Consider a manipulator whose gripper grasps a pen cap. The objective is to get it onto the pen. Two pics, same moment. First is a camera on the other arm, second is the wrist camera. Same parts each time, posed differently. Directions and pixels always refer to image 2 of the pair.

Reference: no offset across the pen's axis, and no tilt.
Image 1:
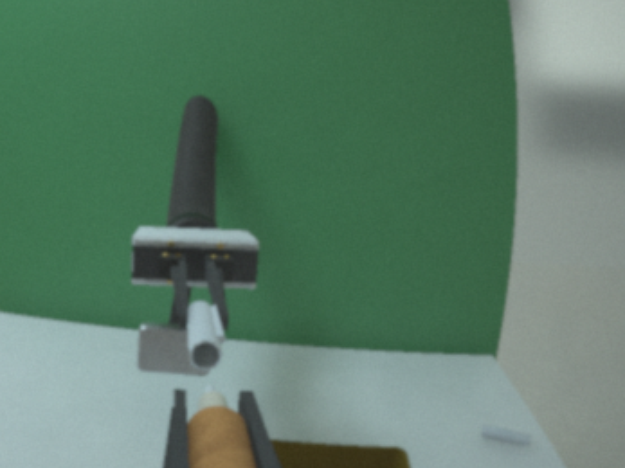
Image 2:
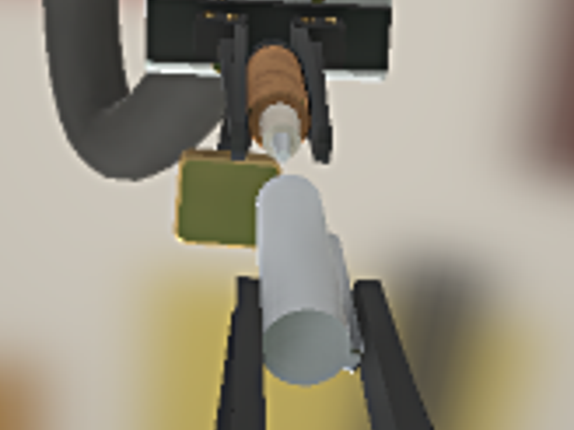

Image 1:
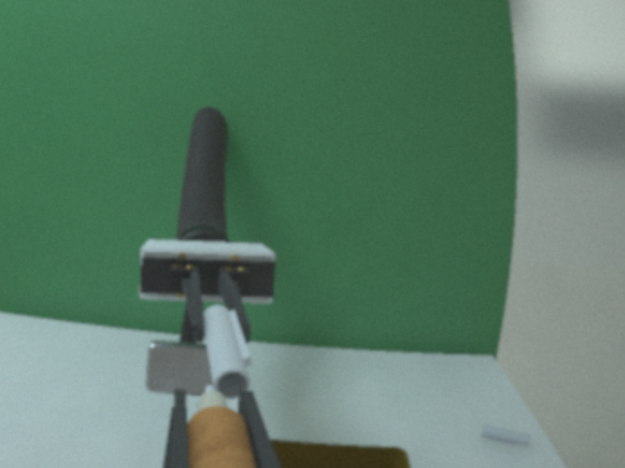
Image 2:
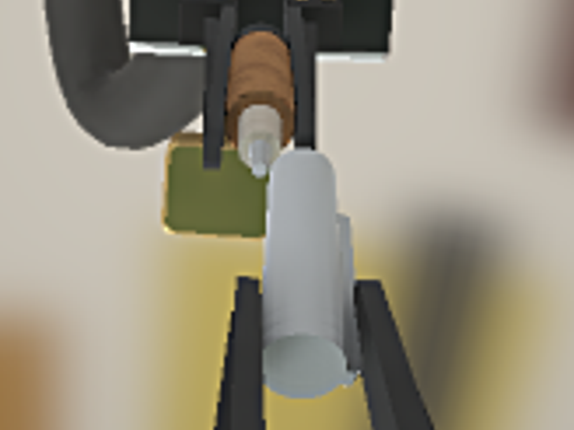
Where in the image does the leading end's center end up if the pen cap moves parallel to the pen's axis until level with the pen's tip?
(300, 164)
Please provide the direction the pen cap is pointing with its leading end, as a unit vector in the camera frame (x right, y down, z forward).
[0.03, -0.35, 0.94]
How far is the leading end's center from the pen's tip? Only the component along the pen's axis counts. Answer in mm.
5.8 mm

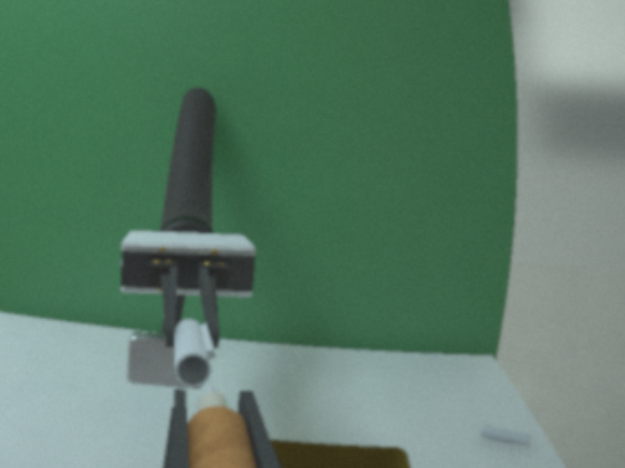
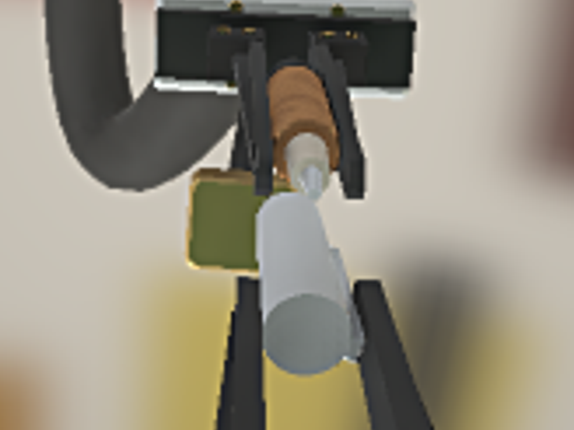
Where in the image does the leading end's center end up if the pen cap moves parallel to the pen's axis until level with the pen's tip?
(287, 205)
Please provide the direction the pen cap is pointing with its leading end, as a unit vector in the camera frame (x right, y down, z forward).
[-0.02, -0.08, 1.00]
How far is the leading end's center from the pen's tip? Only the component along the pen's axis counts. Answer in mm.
8.2 mm

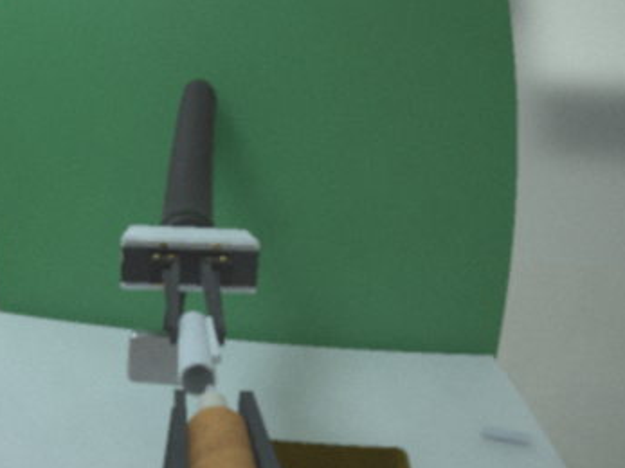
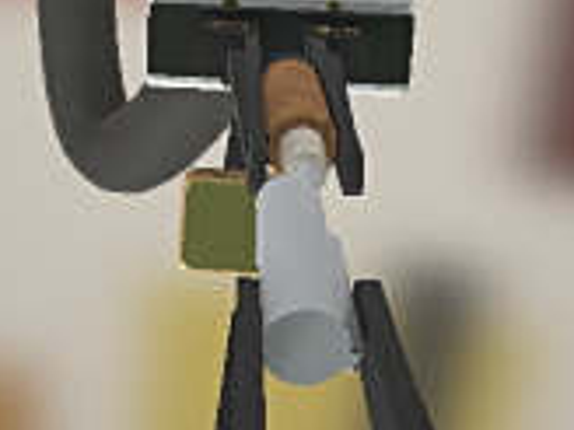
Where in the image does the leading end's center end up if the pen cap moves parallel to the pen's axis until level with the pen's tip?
(288, 203)
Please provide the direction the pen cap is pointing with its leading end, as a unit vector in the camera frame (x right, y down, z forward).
[-0.02, -0.18, 0.98]
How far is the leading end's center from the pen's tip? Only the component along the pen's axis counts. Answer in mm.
0.4 mm

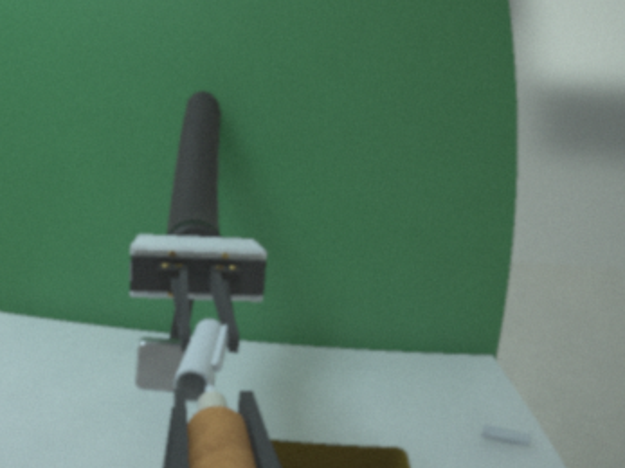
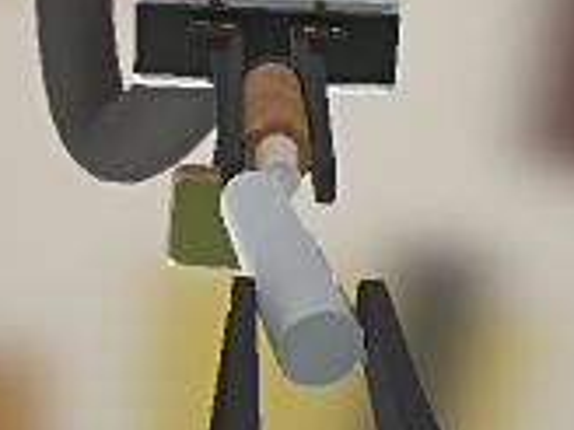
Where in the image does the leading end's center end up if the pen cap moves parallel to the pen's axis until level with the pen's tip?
(252, 193)
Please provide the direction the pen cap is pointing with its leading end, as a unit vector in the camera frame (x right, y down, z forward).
[-0.19, -0.21, 0.96]
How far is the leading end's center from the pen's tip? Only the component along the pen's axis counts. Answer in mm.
3.5 mm
